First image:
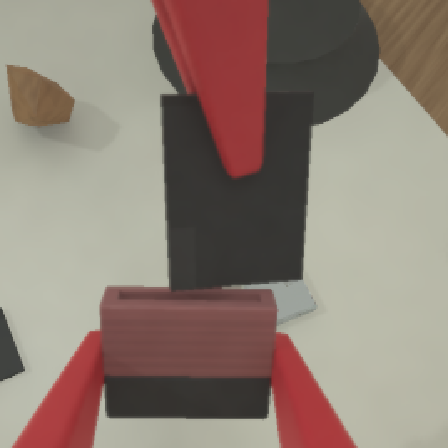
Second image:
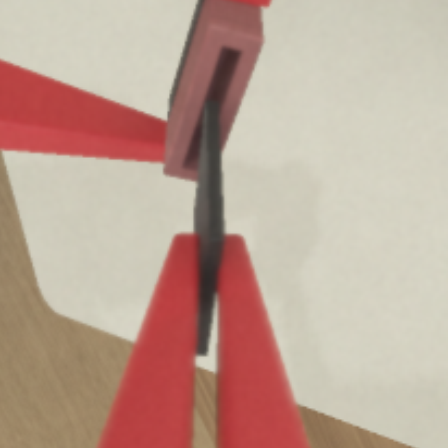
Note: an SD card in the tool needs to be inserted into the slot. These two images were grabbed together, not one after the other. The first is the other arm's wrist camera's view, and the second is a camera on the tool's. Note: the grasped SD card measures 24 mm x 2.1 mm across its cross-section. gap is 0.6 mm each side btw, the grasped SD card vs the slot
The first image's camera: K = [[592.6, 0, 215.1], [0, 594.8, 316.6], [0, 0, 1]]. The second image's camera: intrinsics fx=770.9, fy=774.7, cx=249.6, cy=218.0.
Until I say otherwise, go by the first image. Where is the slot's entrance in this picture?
(189,296)
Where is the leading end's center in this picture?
(236,284)
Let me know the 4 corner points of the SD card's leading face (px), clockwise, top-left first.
(168,287), (298,276), (302,280), (170,292)
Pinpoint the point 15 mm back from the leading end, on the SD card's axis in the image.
(237,201)
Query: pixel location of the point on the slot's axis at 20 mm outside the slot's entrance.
(191,183)
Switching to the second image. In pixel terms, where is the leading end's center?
(205,160)
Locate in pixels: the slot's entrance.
(210,113)
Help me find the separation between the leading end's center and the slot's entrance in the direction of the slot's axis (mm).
2 mm
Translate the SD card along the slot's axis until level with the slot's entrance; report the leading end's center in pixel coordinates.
(205,153)
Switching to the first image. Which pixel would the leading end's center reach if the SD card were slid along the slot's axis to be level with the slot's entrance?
(235,293)
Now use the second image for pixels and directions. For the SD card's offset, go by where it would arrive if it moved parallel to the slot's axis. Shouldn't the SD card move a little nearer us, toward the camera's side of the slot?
Yes
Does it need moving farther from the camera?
No.
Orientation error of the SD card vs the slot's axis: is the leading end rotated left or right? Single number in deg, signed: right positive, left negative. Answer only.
-1
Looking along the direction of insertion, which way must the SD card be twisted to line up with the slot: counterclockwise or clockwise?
clockwise
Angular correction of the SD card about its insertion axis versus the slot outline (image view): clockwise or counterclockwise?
clockwise
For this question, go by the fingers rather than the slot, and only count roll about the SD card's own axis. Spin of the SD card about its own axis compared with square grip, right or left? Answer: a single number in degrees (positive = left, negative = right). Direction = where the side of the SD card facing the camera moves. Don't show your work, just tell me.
-5
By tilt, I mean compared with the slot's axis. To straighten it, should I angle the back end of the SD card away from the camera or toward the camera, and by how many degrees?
Away from the camera, 2 degrees
